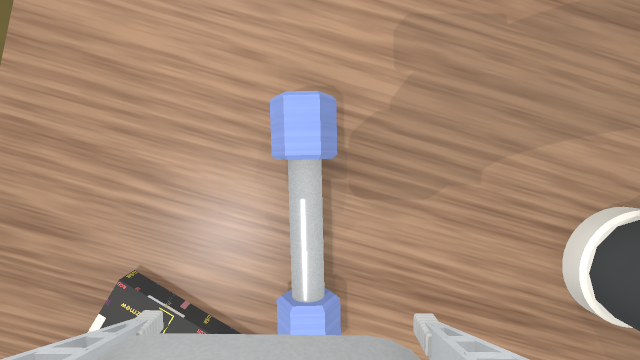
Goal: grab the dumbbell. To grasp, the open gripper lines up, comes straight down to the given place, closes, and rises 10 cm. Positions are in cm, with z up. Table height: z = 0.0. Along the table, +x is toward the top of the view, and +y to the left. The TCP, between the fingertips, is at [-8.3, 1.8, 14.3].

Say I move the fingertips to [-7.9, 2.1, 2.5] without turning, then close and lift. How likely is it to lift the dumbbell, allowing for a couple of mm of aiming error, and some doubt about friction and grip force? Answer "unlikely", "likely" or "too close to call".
too close to call

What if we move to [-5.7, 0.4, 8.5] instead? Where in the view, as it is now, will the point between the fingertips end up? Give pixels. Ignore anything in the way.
[325, 217]

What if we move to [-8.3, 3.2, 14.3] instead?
[249, 321]
